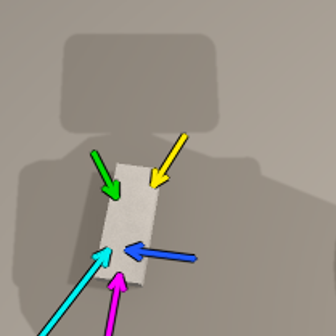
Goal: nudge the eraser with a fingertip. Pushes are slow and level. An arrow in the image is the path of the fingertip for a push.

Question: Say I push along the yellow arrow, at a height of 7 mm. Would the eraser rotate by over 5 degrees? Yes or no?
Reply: No
